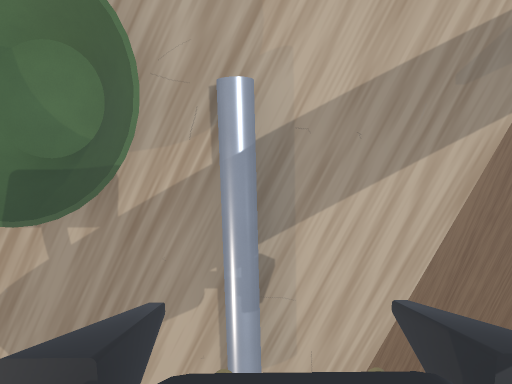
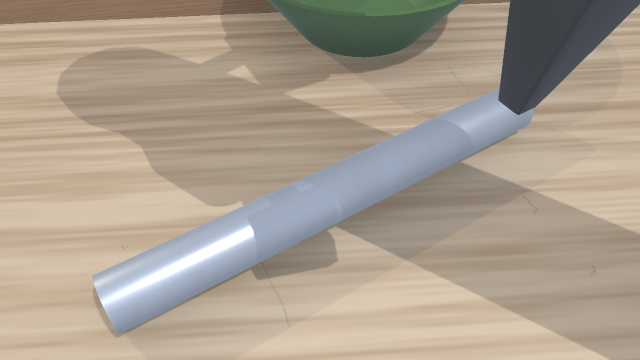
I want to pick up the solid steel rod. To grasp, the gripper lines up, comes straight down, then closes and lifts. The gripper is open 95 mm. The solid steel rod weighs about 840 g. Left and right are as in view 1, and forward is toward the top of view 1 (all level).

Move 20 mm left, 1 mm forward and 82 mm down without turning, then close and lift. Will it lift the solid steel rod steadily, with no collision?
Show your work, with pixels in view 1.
Open fingertips: [165, 248] and [311, 247]
Their height above the table: 32 mm
Way in: clear.
Between the pads: nothing. They close 7 mm short of it.
Answer: No

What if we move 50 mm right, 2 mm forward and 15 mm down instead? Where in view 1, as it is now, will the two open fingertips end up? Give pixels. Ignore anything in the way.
[280, 287] and [485, 285]

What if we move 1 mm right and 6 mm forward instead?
[167, 294] and [395, 292]

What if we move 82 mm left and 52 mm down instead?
[43, 264] and [211, 263]
